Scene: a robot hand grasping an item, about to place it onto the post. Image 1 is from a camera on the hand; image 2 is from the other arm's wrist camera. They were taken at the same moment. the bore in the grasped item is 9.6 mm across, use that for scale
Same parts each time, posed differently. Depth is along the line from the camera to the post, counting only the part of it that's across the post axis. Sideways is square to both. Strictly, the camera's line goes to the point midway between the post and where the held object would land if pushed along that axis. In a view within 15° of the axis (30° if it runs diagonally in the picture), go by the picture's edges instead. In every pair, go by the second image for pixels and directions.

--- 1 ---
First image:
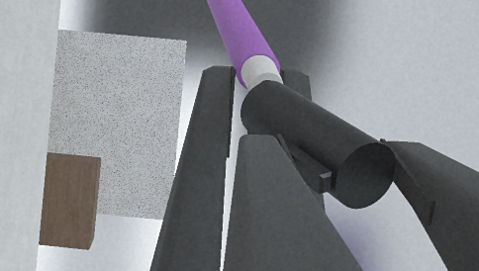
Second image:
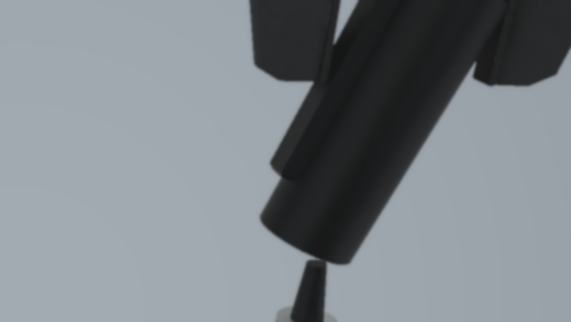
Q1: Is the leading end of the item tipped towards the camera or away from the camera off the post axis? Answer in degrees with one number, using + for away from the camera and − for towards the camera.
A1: -7.8

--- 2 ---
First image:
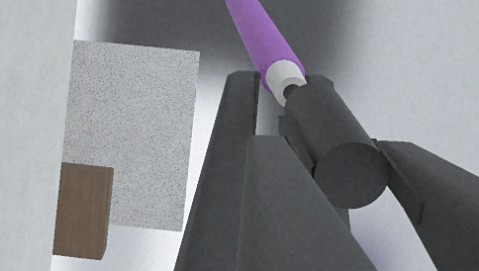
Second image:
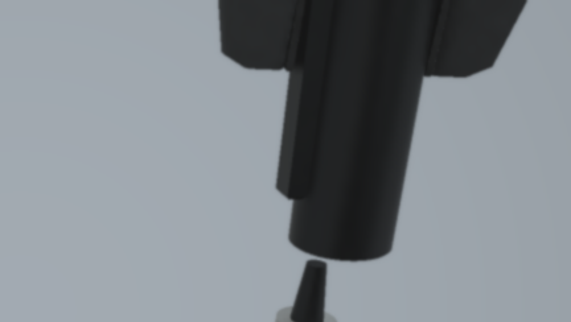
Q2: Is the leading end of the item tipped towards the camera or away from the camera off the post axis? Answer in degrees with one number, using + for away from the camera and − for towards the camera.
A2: -0.5

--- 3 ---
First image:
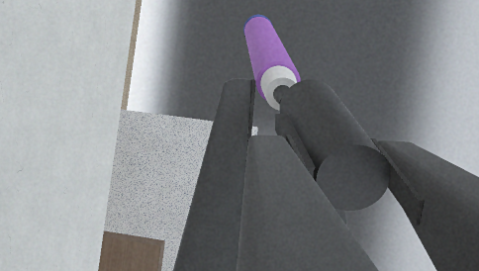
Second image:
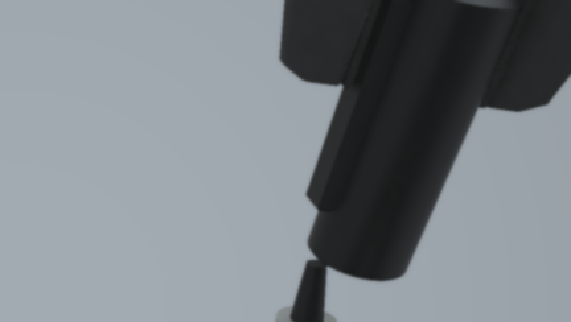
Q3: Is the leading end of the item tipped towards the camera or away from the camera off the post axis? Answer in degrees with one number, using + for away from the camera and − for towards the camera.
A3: 4.3

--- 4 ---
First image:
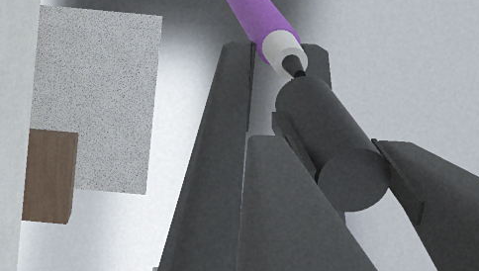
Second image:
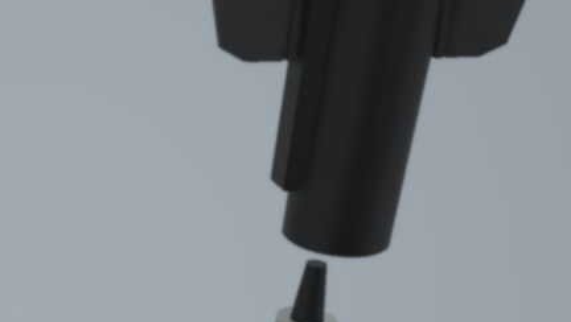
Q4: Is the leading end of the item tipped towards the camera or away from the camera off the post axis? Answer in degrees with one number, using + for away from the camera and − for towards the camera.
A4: 0.2
